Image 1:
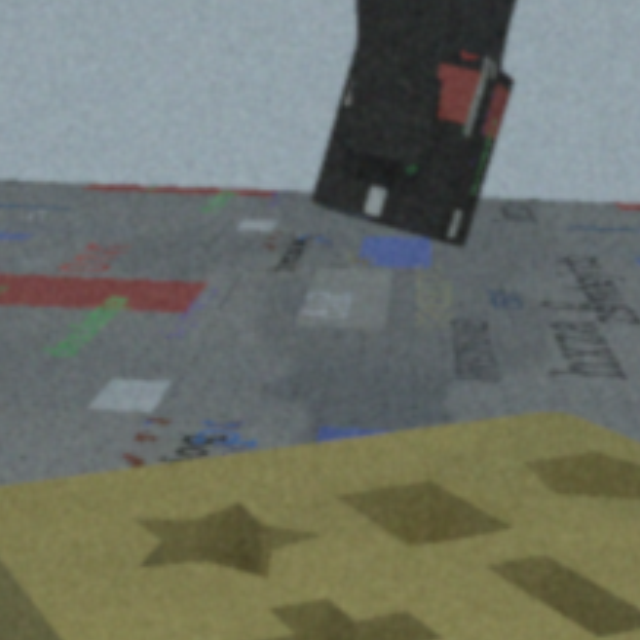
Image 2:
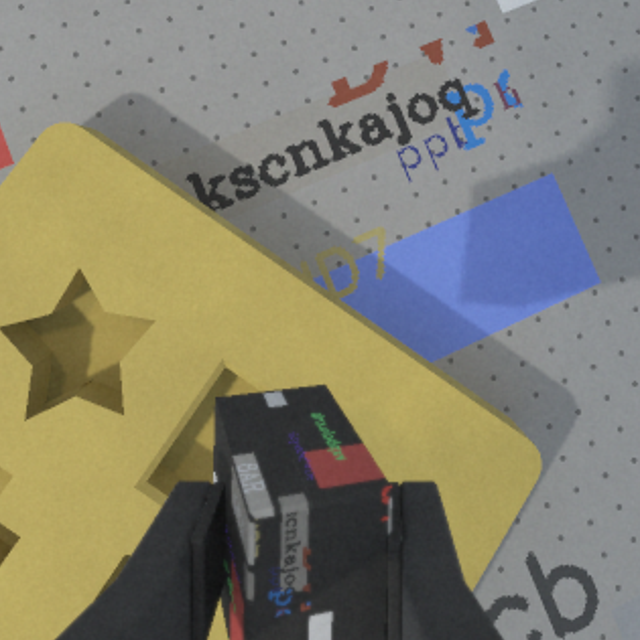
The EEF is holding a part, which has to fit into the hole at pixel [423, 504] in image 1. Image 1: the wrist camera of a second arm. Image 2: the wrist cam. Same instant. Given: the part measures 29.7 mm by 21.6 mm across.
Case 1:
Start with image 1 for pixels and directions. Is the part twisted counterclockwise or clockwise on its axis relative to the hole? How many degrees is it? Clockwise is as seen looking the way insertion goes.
Counterclockwise, 35°

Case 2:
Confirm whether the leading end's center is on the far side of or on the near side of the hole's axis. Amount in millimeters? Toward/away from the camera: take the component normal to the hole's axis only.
Far side, 18.5 mm

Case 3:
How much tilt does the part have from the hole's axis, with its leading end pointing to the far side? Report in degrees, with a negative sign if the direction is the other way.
-9

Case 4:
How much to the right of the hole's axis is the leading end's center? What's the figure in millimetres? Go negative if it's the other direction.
-10.6

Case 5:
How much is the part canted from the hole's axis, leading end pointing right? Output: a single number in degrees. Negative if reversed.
-14

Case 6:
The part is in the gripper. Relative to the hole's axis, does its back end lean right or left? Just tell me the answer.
Right
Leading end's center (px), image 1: (387, 226)
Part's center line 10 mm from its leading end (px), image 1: (400, 183)
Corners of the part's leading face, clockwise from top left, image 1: (313, 205), (430, 239), (460, 247), (349, 215)
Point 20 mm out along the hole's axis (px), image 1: (427, 416)
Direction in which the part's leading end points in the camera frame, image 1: [-0.28, 0.96, 0.09]
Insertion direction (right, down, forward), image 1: [-0.02, 0.97, 0.23]
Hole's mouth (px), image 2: (226, 454)
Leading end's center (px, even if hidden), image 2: (268, 464)
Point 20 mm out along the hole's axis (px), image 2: (218, 483)
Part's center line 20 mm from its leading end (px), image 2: (291, 524)
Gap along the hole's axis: 57.7 mm
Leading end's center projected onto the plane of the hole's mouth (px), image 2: (277, 386)
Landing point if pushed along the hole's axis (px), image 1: (377, 474)
